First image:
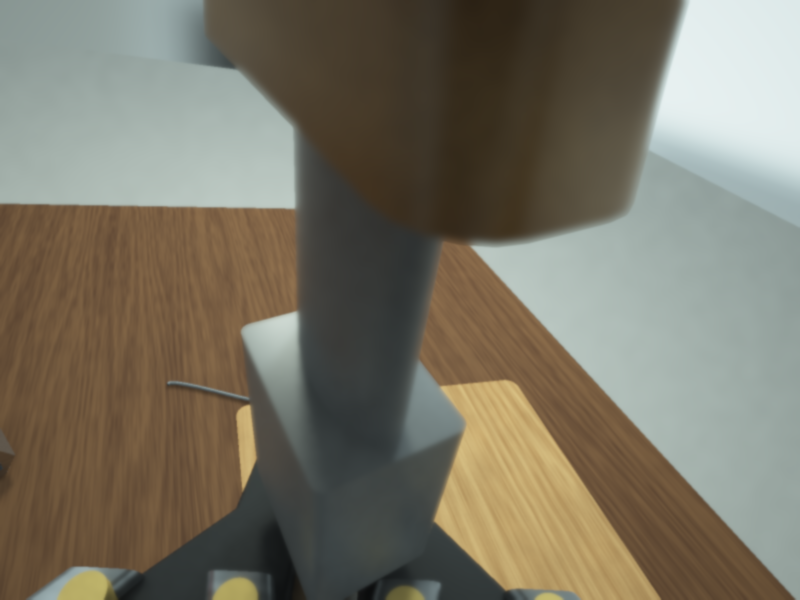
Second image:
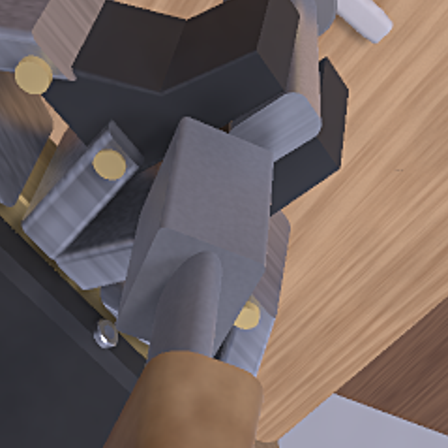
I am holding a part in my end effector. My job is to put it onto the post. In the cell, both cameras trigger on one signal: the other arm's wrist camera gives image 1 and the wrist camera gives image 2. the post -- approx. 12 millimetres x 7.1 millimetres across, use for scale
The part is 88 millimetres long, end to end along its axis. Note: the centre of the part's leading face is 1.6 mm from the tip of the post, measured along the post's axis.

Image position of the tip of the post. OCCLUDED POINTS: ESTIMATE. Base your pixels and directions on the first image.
(343, 432)
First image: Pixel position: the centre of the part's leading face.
(337, 506)
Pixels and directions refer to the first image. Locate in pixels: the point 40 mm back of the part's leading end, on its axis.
(360, 188)
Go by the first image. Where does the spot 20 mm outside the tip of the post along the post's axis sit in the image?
(343, 316)
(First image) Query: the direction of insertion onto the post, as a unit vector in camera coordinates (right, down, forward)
[-0.07, 0.81, 0.58]
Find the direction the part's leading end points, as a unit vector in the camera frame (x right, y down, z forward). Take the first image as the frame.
[-0.11, 0.77, 0.63]
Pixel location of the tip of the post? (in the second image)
(274, 132)
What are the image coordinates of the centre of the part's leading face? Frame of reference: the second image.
(204, 185)
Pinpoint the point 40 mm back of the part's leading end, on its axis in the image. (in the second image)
(169, 408)
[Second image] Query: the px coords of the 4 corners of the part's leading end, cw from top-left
(183, 113), (276, 152), (224, 249), (138, 216)
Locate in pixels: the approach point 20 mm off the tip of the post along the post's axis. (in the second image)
(271, 216)
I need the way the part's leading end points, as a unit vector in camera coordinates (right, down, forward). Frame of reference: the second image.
[0.07, -0.75, 0.65]
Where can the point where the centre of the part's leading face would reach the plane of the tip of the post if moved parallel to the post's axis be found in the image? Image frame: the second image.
(205, 179)
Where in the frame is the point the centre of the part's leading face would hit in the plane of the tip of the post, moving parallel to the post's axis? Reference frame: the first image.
(337, 514)
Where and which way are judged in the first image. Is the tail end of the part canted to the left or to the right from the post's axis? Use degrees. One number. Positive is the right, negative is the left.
2
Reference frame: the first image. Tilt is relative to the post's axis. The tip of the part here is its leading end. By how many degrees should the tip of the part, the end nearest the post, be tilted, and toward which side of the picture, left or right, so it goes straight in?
2° to the right
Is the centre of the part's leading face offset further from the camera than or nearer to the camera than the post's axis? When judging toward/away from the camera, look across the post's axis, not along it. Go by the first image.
Nearer
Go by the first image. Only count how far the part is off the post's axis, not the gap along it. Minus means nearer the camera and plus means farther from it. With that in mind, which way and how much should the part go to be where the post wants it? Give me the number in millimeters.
+12 mm
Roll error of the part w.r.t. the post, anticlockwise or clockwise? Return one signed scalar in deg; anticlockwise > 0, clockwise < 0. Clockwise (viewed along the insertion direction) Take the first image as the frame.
31
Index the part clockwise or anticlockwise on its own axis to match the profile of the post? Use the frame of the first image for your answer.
Clockwise
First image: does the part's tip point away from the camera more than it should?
yes
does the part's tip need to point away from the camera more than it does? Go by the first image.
no
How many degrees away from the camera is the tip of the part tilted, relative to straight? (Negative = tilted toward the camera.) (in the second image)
-5°
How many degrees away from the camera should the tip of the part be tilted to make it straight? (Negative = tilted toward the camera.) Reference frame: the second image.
5°
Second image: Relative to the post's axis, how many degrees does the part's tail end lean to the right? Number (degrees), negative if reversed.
-1
